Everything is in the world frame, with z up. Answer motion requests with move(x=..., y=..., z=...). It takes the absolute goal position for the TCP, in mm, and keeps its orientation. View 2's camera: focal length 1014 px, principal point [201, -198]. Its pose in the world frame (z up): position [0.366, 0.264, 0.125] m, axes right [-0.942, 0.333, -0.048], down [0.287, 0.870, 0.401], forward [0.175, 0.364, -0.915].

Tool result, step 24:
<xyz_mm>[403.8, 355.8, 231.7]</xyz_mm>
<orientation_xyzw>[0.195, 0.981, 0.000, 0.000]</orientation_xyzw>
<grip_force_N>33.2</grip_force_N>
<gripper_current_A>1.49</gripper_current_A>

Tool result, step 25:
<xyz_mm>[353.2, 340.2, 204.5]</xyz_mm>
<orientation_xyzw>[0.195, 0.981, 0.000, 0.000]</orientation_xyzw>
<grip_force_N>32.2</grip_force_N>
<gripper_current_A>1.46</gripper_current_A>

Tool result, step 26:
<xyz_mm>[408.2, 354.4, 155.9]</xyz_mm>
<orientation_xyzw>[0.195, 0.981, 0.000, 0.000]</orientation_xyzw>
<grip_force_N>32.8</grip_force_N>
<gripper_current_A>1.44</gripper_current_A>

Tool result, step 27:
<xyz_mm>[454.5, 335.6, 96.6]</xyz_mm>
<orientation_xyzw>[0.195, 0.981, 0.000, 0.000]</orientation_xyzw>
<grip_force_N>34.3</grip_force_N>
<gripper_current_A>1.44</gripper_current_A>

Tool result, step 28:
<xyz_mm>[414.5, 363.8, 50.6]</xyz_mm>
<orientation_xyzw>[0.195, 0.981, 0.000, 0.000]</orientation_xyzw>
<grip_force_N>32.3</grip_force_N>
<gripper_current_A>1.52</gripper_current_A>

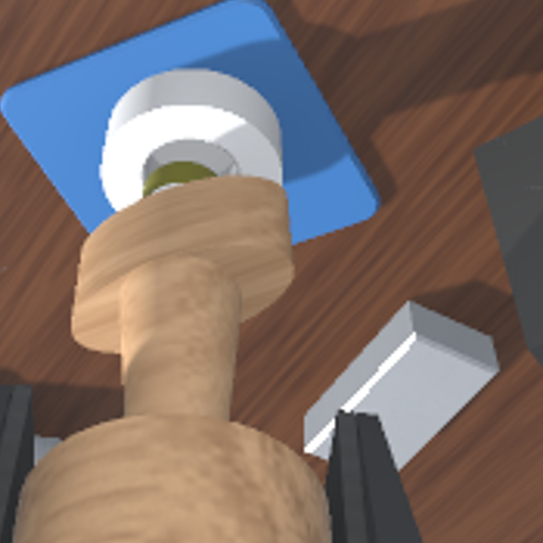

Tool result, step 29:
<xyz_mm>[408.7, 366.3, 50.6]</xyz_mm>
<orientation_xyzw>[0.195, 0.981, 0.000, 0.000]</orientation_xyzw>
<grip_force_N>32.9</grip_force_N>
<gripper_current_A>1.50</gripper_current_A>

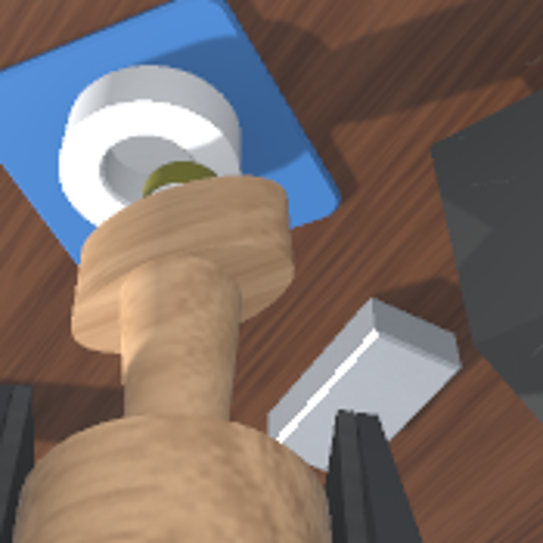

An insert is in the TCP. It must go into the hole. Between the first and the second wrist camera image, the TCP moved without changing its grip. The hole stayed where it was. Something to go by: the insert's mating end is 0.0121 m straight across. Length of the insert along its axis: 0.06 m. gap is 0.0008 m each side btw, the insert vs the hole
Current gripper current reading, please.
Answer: 1.50 A
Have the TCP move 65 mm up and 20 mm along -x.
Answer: move(x=388.7, y=366.3, z=115.6)
